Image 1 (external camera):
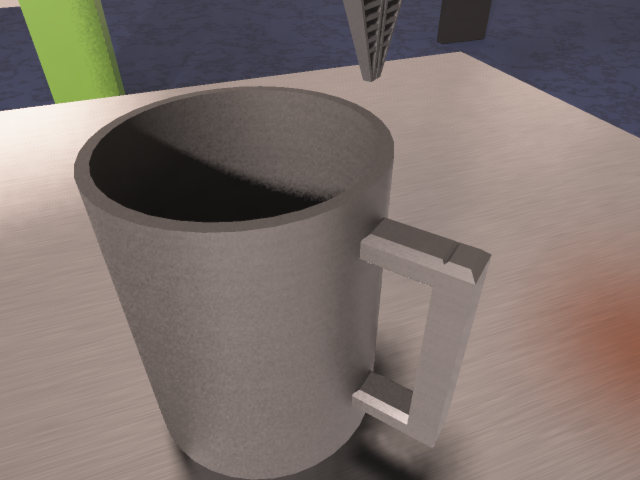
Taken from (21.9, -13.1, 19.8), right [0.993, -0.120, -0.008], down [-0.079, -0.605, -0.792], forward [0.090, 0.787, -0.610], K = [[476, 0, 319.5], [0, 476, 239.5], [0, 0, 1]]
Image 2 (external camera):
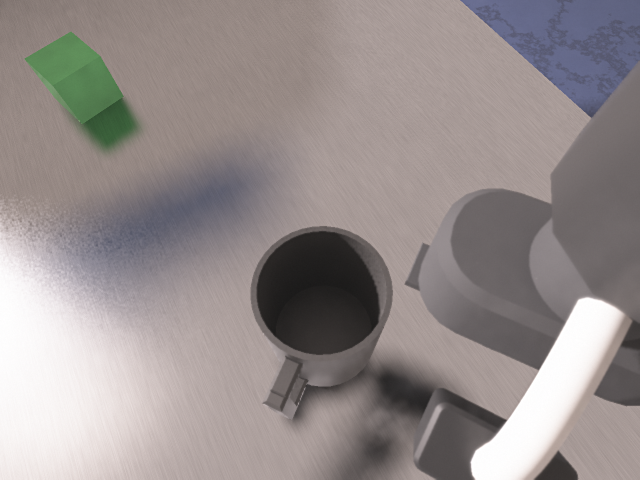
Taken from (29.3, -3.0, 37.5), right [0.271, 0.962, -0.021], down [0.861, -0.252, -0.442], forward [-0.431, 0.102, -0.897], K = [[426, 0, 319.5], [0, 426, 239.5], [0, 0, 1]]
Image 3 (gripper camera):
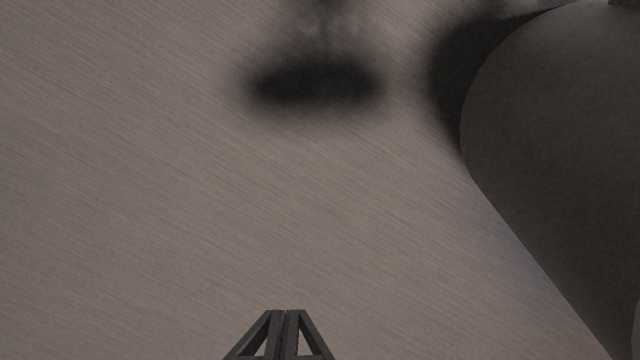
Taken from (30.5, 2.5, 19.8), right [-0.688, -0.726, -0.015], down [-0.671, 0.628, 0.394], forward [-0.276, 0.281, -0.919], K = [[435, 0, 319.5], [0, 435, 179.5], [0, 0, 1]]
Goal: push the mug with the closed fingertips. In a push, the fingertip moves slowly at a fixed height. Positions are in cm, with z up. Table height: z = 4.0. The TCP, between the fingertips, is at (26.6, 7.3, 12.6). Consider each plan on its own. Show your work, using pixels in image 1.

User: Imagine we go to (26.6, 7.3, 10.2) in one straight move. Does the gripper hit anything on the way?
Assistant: Path of the gripper's tip: (371, 78) to (368, 131)
Height above the table: 8.6 cm to 6.2 cm
Nothing is in the way.
Answer: No.

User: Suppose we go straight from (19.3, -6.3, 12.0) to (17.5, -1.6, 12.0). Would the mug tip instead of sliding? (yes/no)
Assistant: Center of mass: (272, 302)
Path: (161, 349) to (117, 224)
The push is 8.0 cm up, and the edge of the base is 4.5 cm past the center of mass.
Tipping takes table friction over about 0.6, and most tables have less.
Answer: no

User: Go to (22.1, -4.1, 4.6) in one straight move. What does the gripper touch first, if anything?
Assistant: Path of the gripper's tip: (371, 78) to (299, 430)
Height above the table: 8.6 cm to 0.6 cm
After 4.9 cm, a finger hits the mug at (332, 97).
Answer: The mug
